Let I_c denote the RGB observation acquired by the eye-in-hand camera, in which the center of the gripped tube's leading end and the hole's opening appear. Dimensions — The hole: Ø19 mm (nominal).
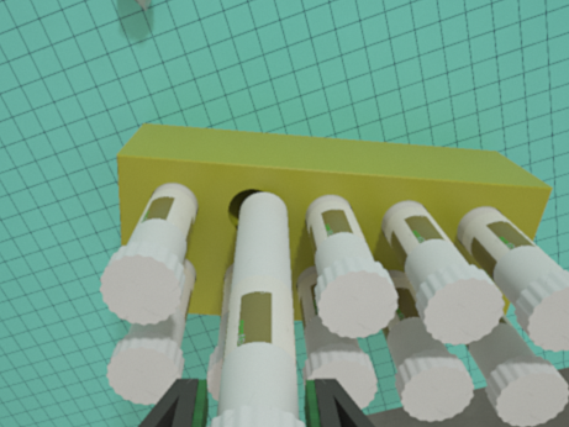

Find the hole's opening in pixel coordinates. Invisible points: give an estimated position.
(251, 212)
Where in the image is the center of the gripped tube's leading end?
(263, 213)
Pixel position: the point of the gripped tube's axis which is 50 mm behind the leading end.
(261, 283)
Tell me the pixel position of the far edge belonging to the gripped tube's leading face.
(263, 231)
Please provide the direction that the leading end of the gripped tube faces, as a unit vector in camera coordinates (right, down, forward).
[0.02, -0.54, 0.84]
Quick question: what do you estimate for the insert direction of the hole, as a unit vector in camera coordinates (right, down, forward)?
[0.00, -0.48, 0.88]
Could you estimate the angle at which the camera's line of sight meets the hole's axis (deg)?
21.4°
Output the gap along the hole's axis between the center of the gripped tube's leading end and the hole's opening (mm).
2.7 mm
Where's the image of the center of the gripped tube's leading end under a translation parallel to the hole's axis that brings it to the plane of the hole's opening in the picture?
(263, 210)
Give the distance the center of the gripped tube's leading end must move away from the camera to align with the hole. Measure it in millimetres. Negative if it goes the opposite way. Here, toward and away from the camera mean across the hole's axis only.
0.5
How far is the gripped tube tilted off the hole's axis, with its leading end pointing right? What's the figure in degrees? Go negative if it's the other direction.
1.4
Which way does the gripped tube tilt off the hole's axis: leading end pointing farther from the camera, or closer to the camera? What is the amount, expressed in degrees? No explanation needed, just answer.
closer, 4.1°
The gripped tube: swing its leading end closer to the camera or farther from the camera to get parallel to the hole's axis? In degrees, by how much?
farther, 4.1°
